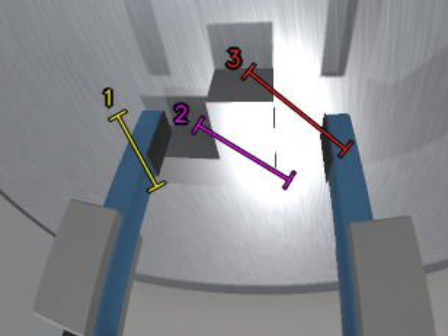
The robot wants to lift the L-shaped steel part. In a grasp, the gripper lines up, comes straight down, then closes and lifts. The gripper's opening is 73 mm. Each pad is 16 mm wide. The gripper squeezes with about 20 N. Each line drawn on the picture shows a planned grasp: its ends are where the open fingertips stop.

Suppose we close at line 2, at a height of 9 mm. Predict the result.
It's held firmly, and lifts cleanly.
